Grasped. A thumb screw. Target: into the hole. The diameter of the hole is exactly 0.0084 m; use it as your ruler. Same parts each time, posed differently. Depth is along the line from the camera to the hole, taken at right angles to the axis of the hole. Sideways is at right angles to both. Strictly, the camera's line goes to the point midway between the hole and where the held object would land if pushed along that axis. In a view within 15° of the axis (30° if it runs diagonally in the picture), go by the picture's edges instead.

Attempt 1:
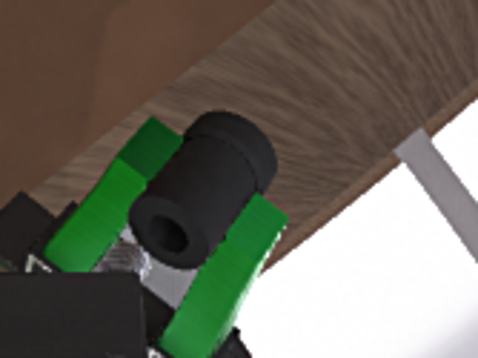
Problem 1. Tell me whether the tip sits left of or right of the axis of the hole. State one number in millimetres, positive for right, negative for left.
-2
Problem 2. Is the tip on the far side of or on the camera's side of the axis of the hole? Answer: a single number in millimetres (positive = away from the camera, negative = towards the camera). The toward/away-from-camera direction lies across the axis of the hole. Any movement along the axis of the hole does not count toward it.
+6

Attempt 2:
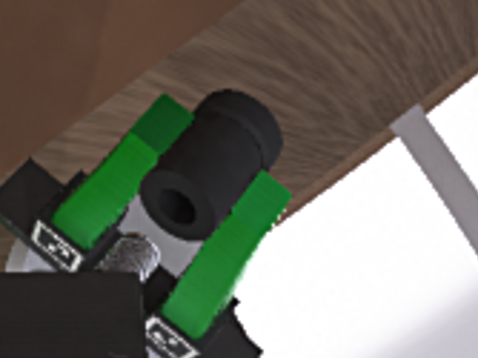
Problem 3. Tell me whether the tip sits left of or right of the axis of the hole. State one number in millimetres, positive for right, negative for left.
0
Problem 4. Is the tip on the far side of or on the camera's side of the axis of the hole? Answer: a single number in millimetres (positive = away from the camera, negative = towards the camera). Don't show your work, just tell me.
0

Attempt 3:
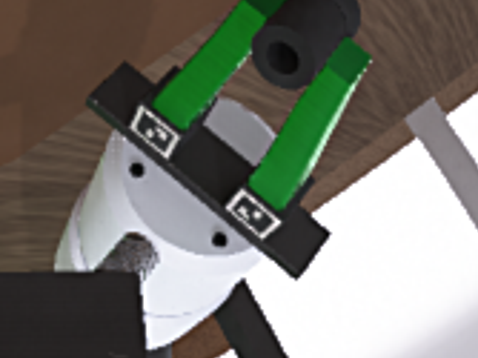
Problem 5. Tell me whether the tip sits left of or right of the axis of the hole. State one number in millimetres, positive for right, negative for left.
+4
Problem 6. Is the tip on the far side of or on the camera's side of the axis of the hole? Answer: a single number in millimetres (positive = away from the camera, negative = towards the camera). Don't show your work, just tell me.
+1

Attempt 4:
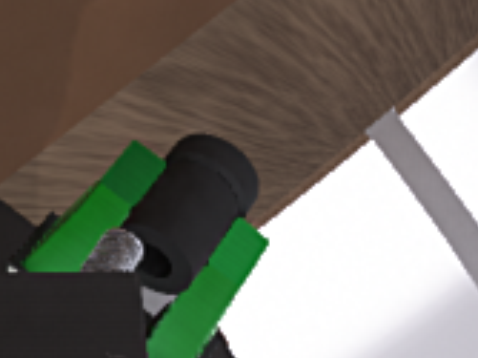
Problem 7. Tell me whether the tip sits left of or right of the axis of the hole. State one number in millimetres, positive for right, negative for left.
-6

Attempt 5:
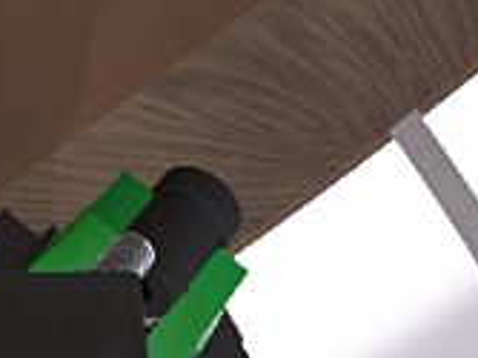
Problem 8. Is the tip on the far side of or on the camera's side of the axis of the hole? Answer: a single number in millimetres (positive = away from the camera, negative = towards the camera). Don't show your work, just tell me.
-12

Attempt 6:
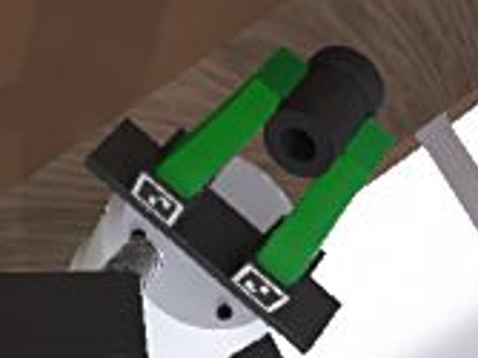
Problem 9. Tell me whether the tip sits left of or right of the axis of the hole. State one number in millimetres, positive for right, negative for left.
-9
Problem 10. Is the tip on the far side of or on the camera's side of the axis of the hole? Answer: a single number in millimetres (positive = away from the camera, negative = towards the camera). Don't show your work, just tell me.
+3

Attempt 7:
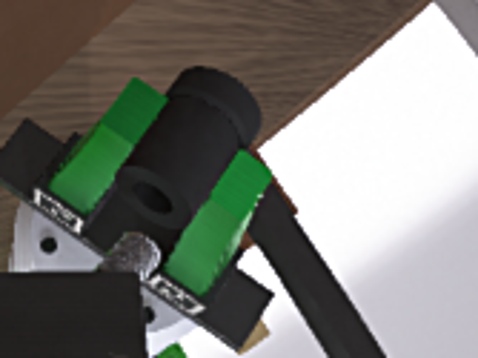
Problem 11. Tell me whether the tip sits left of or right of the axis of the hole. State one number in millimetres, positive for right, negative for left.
+4
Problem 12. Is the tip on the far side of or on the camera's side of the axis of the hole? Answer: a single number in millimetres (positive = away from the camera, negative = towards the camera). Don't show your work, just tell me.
-1
